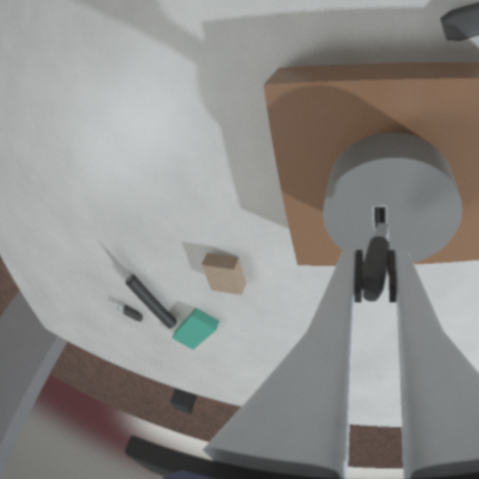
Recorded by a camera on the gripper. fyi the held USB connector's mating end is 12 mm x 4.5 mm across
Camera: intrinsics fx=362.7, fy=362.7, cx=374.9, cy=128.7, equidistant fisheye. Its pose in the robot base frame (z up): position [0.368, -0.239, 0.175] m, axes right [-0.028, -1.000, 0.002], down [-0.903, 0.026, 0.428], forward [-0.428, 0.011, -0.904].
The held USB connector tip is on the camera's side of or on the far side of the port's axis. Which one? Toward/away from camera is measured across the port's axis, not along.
Camera's side
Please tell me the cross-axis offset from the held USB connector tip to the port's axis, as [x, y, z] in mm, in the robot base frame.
[-2.4, 1.1, 0.0]
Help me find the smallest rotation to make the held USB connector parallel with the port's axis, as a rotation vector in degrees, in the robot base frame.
[8, -9, 0]
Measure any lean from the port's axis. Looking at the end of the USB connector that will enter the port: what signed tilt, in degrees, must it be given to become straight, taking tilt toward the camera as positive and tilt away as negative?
9.5°
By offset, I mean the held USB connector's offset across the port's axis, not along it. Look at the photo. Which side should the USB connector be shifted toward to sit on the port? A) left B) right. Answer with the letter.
A
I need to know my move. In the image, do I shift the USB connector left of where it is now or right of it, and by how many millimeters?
Left of it, 1.1 mm
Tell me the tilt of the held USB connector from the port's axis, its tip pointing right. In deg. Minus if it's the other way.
7.8
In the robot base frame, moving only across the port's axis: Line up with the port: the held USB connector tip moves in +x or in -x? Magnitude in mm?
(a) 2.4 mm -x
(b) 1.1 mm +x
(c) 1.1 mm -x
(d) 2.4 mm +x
a
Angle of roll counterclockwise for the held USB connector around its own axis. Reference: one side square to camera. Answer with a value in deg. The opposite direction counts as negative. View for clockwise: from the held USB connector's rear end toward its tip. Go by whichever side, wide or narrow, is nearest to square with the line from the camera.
9.4
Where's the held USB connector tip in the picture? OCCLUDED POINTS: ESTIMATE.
(383, 235)
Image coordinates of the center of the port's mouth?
(380, 217)
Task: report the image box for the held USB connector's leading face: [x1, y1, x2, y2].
[377, 222, 389, 248]
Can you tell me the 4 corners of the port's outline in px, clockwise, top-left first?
(373, 206), (385, 206), (386, 228), (374, 228)
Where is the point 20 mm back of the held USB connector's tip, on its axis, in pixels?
(376, 265)
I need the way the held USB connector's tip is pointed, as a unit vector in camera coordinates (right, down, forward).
[0.14, -0.27, 0.95]
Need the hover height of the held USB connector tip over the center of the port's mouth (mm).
14.4
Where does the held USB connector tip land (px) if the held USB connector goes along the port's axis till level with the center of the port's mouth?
(382, 213)
